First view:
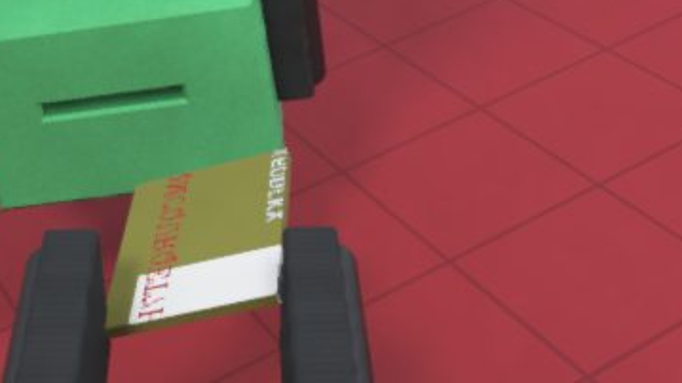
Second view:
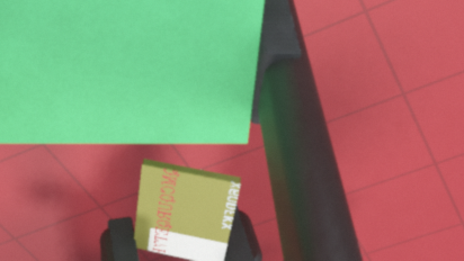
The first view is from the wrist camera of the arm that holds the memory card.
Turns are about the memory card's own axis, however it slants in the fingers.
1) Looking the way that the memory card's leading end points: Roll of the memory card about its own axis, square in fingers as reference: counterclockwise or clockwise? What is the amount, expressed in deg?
19.1 degrees counterclockwise
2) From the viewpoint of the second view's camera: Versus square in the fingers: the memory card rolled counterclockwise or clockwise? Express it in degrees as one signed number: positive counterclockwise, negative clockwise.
-19.1
